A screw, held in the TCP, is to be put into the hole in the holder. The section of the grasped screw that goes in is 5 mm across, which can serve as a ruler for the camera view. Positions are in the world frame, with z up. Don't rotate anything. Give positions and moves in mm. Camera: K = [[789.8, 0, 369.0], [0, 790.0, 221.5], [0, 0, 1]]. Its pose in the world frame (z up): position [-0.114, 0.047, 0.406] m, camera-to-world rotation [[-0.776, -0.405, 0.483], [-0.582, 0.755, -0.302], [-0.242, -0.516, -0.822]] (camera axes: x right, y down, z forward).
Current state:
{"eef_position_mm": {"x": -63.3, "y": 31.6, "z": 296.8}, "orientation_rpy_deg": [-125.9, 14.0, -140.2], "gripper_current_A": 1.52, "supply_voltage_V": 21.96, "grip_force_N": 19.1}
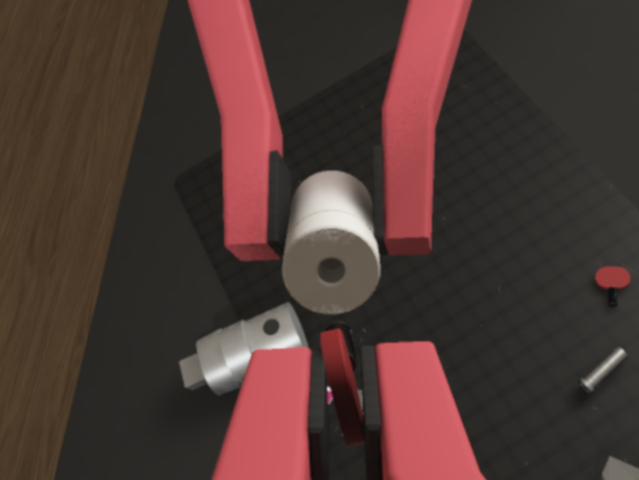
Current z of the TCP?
296.8
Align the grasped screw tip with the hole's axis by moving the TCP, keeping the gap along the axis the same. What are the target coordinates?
{"x": -62.2, "y": 31.3, "z": 298.3}
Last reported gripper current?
1.52 A
